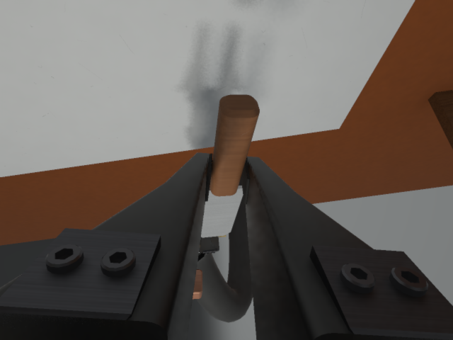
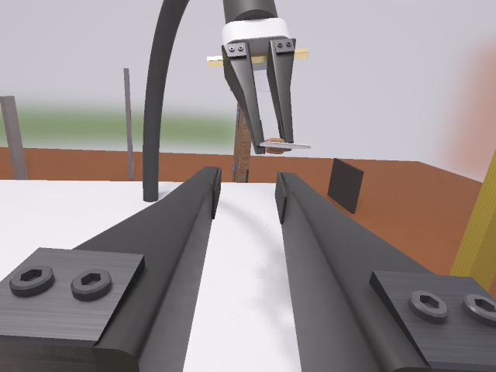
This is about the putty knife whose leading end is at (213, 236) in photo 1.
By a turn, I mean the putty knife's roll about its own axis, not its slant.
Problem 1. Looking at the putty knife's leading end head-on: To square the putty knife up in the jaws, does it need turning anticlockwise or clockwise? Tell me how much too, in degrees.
Anticlockwise, 11°

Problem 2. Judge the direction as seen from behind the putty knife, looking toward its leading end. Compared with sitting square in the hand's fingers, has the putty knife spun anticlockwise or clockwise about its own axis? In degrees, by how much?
Anticlockwise, 11°

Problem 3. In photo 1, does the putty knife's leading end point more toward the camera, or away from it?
Away
